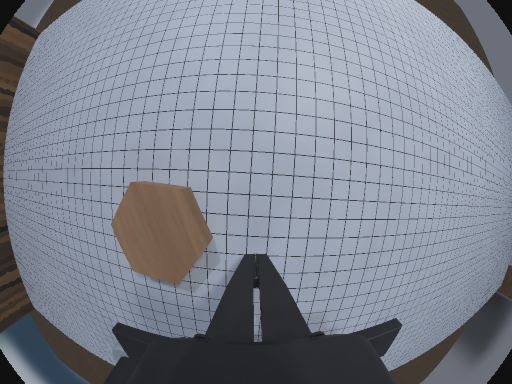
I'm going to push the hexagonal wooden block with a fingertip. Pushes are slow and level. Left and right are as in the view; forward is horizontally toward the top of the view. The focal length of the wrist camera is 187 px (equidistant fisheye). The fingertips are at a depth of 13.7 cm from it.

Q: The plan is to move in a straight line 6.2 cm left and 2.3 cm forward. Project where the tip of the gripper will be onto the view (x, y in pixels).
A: (176, 227)

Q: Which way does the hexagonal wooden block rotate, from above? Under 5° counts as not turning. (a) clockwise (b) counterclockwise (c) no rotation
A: b

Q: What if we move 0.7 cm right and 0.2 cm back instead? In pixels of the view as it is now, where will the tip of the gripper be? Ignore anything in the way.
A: (264, 259)
